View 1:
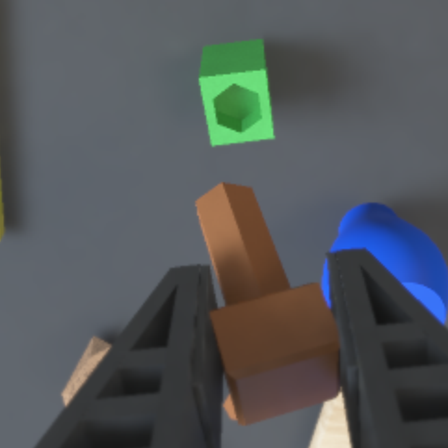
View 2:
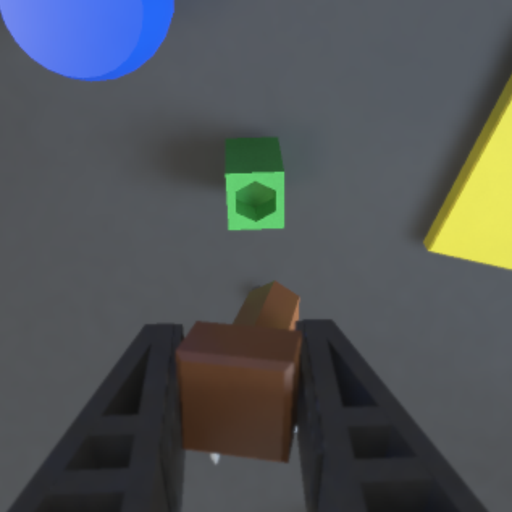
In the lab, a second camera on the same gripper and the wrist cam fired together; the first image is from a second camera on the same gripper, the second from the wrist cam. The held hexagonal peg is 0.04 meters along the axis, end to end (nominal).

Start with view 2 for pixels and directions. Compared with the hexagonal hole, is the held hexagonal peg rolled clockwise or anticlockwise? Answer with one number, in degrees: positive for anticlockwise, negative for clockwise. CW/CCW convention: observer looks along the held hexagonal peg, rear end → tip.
-1
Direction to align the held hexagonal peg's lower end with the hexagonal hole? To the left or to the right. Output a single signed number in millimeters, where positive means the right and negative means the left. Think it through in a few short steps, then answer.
Tip at [273, 307], hexagonal hole at [255, 201]
Gap along the axis ≈ 45.2 mm
Pushed straight in, it lands at [262, 202]
Its miss has a component of 7.2 px to the right
Scale that way ≈ 3.68 px/mm
Offset = 7.2 / 3.68 = 2.0 mm
=> -2.0
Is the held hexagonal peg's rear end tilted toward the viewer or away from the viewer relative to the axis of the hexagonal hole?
toward
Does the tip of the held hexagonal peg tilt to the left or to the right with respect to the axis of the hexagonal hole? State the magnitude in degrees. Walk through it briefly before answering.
Tip at [273, 307]
30 mm back along its center line: [245, 379]
If it were straight, that would be at [285, 421]
The difference has a component of 35.9 px to the left
At about 6.1 px/mm, that's 35.9 / 6.1 = 5.9 mm
Its rear end leans asin(5.9 / 30) = 11° that way, so its tip points to the right
=> 11° right
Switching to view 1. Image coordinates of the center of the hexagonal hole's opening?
[237, 108]
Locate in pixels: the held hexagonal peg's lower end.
[225, 205]
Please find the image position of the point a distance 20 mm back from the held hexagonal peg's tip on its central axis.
[254, 289]
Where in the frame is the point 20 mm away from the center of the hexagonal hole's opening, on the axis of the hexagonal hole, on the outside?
[237, 145]
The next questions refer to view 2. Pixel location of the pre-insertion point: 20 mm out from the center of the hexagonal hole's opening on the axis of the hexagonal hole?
[259, 241]
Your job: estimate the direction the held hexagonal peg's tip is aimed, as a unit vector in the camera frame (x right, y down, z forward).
[0.17, -0.34, 0.92]
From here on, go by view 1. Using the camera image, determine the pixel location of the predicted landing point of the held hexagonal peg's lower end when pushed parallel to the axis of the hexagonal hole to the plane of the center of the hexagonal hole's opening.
[229, 109]
